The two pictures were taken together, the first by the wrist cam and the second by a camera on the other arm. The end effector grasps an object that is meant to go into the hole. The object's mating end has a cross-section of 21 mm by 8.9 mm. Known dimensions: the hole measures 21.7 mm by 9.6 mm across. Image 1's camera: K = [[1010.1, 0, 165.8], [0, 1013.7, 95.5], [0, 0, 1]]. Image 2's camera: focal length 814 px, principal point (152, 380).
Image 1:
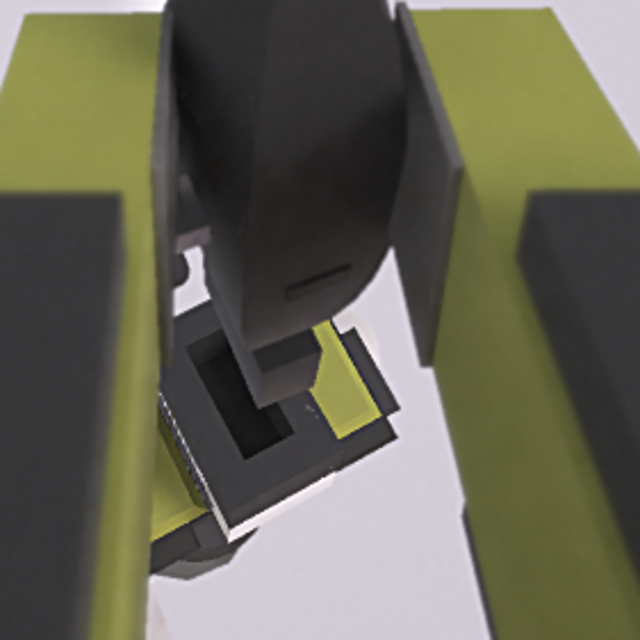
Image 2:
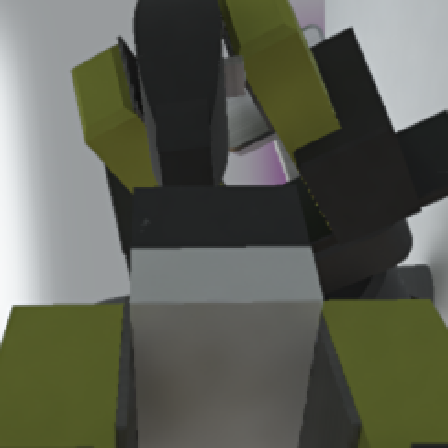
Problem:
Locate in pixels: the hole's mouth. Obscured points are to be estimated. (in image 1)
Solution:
(238, 389)
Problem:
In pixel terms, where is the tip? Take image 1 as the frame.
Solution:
(256, 335)
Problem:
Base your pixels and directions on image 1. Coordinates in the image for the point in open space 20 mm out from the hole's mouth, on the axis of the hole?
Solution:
(240, 346)
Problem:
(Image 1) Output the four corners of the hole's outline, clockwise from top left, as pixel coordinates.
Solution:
(184, 347), (232, 322), (295, 433), (244, 460)
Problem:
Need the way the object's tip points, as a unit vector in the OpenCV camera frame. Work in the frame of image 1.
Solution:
[0.04, 0.57, 0.82]
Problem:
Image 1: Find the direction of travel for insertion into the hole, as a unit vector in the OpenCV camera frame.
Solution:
[0.04, 0.57, 0.82]
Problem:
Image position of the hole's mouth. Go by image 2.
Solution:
(210, 287)
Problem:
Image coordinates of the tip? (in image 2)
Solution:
(190, 203)
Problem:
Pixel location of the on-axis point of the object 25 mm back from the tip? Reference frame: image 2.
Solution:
(185, 131)
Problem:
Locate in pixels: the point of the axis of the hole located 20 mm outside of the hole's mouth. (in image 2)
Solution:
(204, 211)
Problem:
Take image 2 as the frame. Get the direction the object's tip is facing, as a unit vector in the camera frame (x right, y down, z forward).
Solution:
[0.00, 0.70, -0.72]
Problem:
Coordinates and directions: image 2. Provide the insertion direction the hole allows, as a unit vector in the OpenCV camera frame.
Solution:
[0.00, 0.70, -0.72]
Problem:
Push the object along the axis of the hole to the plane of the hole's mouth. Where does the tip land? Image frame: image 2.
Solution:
(195, 293)
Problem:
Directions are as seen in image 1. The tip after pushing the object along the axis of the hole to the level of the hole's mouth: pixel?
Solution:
(252, 388)
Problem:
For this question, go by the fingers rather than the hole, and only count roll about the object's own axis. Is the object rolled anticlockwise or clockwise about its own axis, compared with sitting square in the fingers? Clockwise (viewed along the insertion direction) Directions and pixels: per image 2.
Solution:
Anticlockwise
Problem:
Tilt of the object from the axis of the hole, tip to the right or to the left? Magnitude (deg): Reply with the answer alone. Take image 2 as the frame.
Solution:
0.0 deg
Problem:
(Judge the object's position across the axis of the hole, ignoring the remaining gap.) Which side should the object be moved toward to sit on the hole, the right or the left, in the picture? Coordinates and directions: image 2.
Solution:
right
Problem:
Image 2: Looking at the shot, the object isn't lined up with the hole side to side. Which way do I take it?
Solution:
Right
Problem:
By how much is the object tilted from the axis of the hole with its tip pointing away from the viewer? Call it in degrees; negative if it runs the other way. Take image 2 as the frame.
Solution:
0.0
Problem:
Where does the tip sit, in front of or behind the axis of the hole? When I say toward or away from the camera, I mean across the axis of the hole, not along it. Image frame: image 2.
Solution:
Behind
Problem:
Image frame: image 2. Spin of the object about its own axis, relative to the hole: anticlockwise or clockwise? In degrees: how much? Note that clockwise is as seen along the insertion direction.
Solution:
6.1 deg clockwise
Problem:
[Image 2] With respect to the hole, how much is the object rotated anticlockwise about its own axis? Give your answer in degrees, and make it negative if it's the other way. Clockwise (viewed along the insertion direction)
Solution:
-6.1
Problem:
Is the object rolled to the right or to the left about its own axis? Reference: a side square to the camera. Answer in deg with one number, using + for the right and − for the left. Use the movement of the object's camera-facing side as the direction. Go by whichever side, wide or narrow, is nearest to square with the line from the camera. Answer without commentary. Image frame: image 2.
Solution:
-2.2
